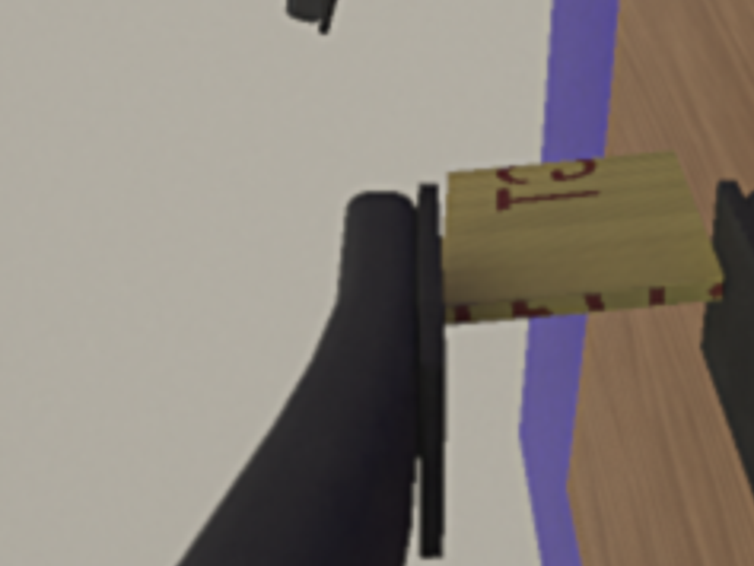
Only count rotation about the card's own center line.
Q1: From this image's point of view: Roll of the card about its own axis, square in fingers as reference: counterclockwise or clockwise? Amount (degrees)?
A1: counterclockwise, 6°
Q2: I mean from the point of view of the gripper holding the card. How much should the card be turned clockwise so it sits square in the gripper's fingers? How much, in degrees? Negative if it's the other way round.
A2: 6
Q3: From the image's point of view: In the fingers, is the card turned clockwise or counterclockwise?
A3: counterclockwise
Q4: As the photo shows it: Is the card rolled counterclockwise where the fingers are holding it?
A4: yes
